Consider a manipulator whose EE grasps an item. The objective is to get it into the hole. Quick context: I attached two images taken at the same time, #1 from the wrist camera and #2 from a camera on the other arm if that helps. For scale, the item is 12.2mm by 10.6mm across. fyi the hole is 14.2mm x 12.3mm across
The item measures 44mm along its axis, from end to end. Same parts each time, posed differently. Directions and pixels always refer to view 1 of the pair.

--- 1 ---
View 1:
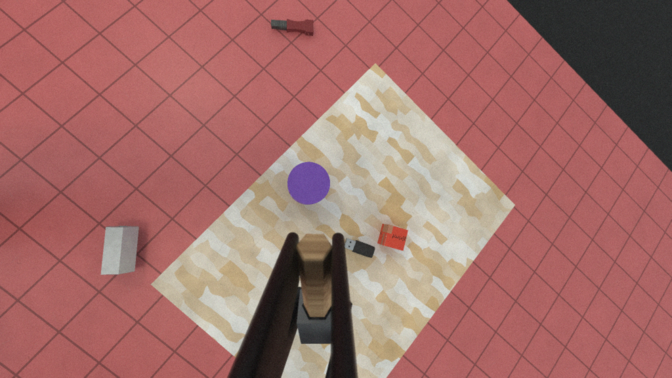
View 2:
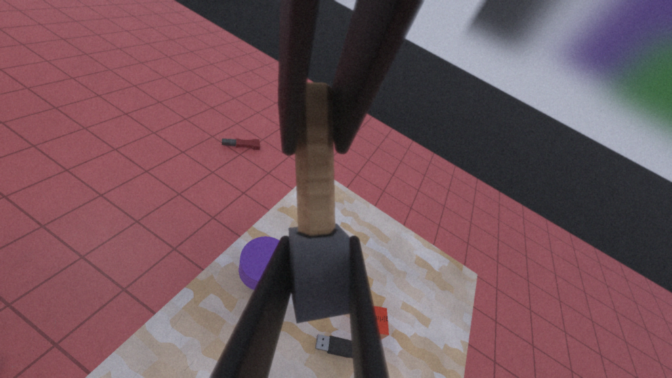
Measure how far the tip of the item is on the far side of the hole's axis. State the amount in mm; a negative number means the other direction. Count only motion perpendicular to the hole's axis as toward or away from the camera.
0.0
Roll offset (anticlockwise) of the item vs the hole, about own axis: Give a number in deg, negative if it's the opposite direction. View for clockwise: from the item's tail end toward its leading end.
0
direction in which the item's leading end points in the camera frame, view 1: [-0.02, 0.73, 0.68]

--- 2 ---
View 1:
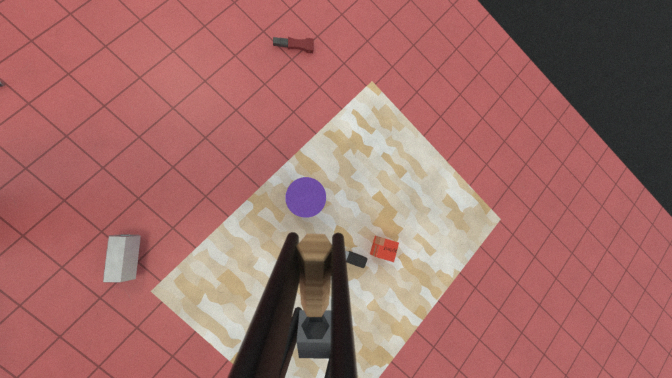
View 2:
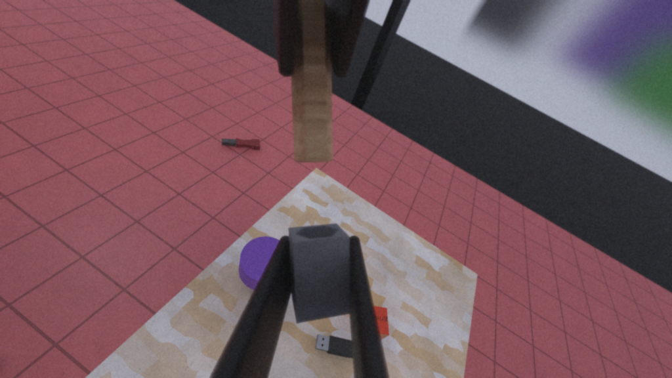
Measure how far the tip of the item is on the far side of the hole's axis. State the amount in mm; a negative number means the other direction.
0.5
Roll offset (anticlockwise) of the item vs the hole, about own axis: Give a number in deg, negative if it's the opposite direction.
0
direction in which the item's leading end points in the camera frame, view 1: [-0.05, 0.73, 0.68]

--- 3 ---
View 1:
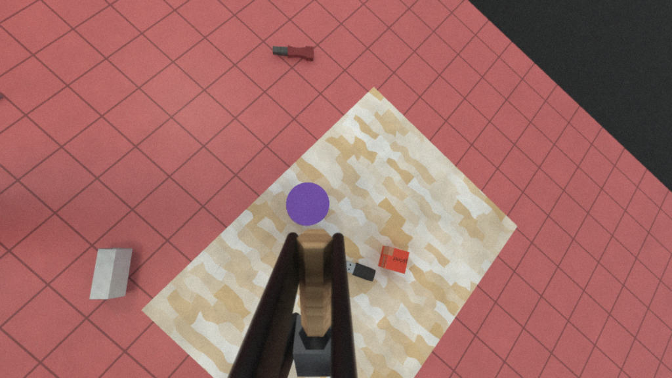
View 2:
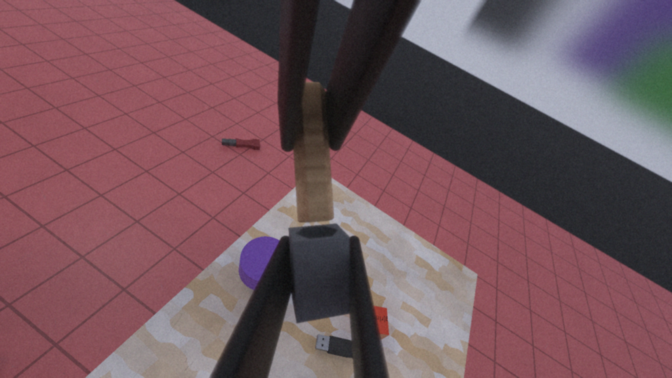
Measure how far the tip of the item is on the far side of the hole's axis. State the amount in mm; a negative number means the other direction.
1.9
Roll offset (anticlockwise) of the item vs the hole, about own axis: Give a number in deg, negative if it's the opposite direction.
0
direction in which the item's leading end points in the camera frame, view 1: [-0.02, 0.89, 0.45]

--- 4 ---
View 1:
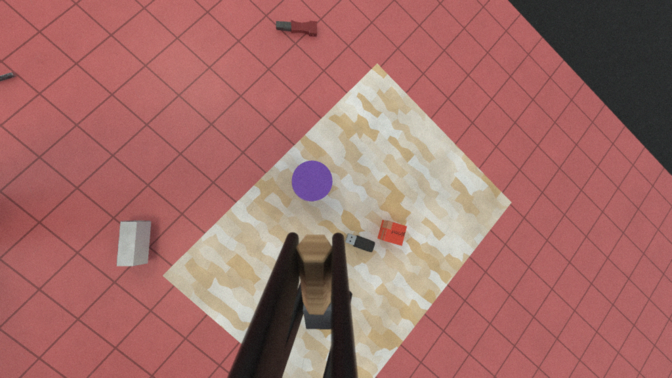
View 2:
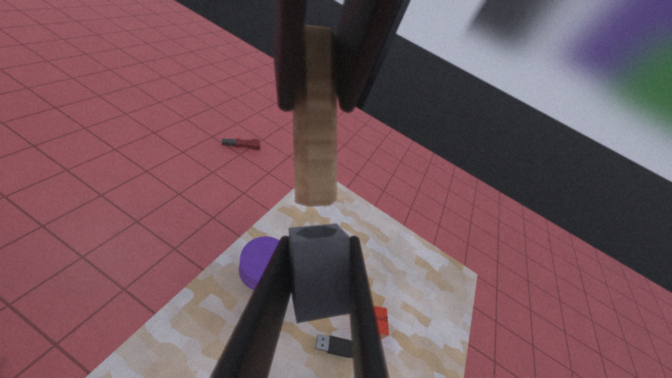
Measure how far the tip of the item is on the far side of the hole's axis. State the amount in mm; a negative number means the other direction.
-8.3
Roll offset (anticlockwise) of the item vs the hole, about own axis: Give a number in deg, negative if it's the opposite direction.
1
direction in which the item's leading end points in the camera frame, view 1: [-0.03, 0.71, 0.71]

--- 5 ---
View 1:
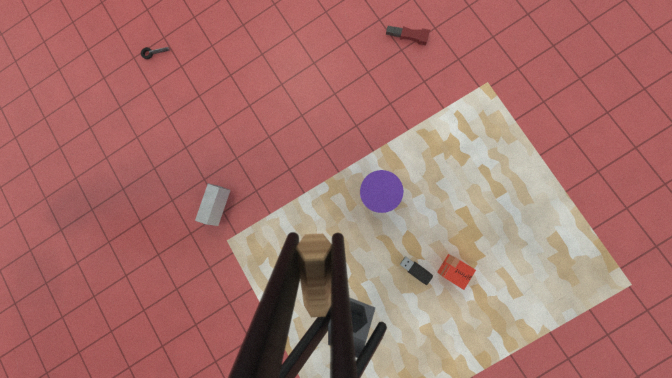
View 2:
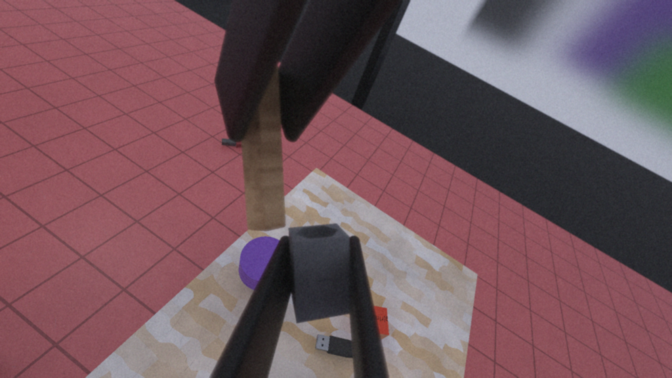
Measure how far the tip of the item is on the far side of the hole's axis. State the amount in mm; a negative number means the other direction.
2.3
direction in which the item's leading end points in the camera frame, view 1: [-0.02, 0.73, 0.68]

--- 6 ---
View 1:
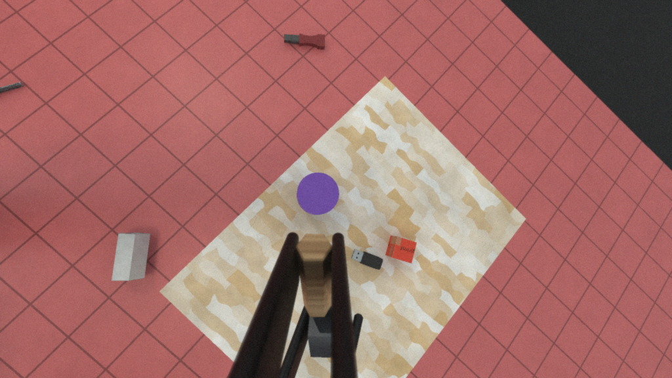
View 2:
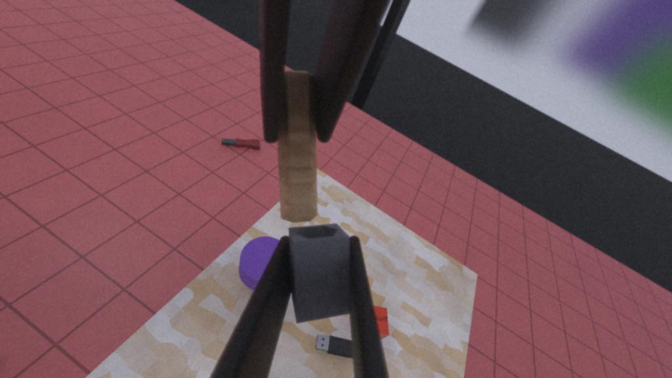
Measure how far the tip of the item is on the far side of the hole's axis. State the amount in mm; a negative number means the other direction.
4.3
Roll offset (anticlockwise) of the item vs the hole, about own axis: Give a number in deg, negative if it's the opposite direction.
2
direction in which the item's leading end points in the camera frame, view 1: [-0.02, 0.73, 0.68]
